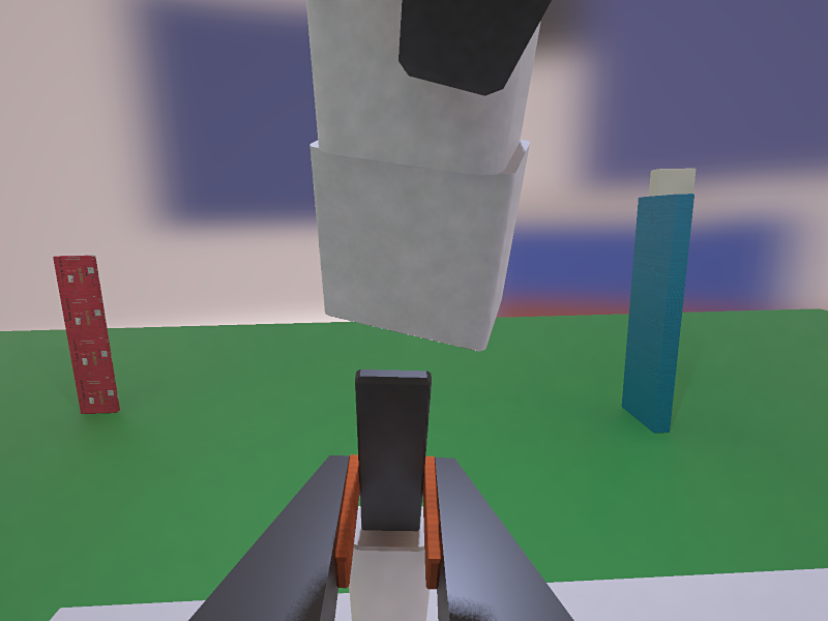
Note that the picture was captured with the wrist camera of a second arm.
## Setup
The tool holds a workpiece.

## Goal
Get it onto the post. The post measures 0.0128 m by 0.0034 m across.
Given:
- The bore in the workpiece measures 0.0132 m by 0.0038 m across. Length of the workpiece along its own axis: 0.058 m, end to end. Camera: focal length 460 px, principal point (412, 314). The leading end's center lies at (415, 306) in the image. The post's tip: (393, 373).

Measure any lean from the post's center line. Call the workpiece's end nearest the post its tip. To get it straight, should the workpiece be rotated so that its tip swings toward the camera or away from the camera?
Toward the camera
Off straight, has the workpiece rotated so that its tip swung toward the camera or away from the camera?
Away from the camera
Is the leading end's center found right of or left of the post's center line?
Right
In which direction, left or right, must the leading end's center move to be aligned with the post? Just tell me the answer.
Left
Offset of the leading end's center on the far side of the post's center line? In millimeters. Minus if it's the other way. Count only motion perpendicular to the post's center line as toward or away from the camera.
-0.2
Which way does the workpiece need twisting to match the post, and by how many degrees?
Counterclockwise, 19°
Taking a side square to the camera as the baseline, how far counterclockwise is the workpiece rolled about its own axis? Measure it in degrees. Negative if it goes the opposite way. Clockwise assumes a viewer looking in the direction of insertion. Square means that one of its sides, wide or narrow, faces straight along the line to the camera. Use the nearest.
-17
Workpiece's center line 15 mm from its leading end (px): (420, 212)
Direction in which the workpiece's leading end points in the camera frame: [-0.04, 0.81, 0.58]
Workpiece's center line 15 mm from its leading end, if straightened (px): (420, 211)
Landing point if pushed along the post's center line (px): (412, 374)
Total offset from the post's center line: 3.2 mm
